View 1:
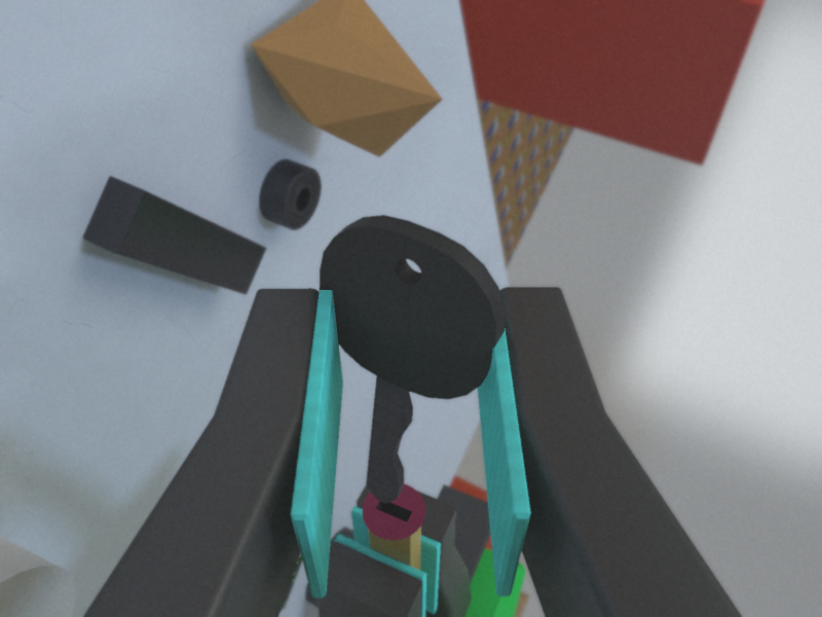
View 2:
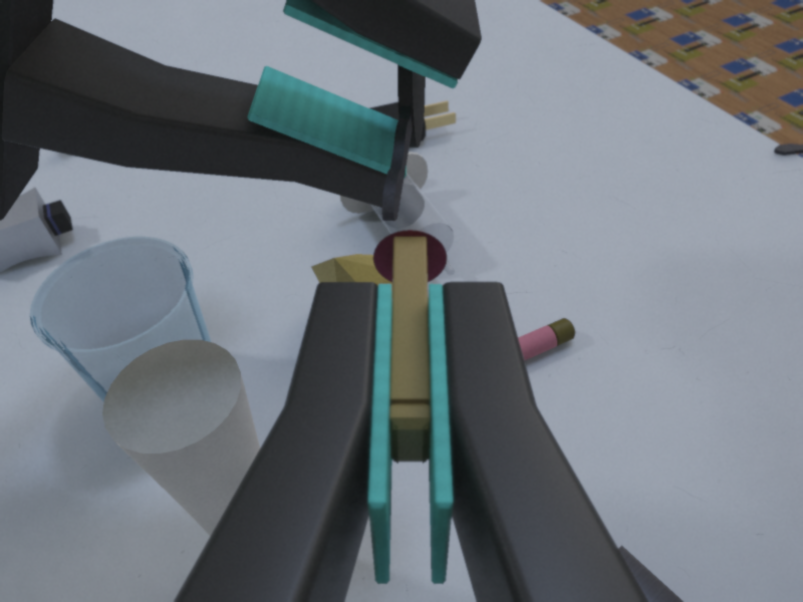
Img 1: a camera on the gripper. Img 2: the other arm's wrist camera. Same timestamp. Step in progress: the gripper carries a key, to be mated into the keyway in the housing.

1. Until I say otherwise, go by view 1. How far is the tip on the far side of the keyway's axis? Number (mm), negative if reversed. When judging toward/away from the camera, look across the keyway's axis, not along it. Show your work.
View 1: tip at [383, 496], keyway at [393, 510]
View 2: tip at [388, 216], keyway at [410, 259]
Let g be the gap along the axis, d the offset away from view 1's camera, and s the offset to the right in view 1
s ≈ -1.9 mm
In view 1 it looks 2.4 mm out along the axis: 0.48 g + 0.88 d + 0.01 s = 2.4
In view 2 it looks 7.7 mm out along the axis: 0.66 g - 0.36 d + 0.66 s = 7.7
Solving: g = 11.6 mm, d = -3.6 mm
=> -3.6
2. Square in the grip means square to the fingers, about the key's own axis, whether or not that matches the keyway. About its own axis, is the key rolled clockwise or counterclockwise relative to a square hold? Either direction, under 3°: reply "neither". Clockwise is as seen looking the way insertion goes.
Clockwise
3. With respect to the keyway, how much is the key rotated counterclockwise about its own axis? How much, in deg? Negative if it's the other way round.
-3
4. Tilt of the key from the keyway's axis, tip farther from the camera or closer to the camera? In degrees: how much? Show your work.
If it were straight, the key would be seen about 30° from end-on
It's seen about 33° from end-on
Its rear end leans 33 - 30 = 3° farther from the camera, so its tip points closer to the camera
=> 3° closer
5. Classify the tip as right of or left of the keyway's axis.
Left
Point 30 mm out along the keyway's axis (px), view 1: [390, 420]
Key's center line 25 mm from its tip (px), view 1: [395, 407]
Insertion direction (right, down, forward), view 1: [0.00, 0.71, 0.71]
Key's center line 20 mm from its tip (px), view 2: [400, 150]
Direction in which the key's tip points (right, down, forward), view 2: [-0.11, 0.75, -0.65]
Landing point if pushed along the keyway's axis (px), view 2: [386, 258]
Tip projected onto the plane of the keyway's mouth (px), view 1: [385, 527]
